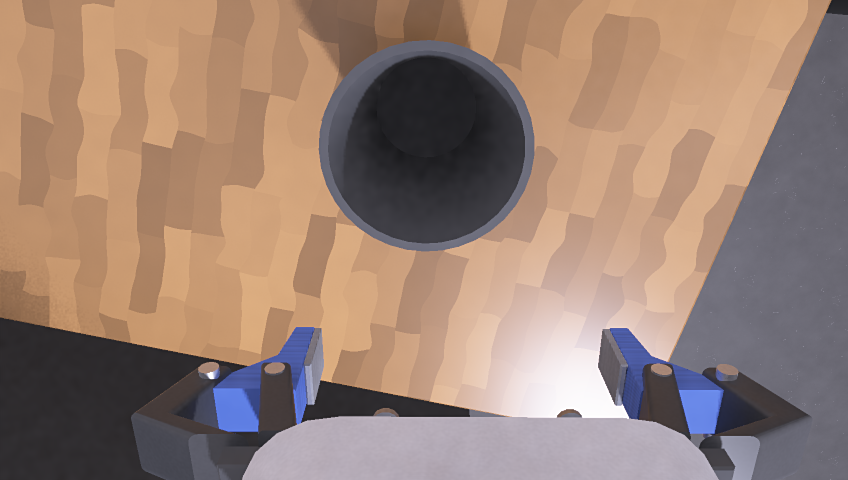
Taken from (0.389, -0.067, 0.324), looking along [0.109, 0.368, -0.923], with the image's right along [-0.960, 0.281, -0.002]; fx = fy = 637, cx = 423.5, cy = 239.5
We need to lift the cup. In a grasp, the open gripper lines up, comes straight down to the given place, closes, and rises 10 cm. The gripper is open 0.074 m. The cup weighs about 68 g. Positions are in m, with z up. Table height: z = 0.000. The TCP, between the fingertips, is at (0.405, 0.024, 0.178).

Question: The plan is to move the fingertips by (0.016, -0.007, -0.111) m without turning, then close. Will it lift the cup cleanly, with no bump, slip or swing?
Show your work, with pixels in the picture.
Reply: Open fingertips: (320, 202) and (494, 202)
Their height above the table: 0.067 m
Way in: a finger hits the cup at (501, 208).
Answer: No

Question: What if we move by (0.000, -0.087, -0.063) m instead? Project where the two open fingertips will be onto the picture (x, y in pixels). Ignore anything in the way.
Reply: (258, 4) and (497, 5)
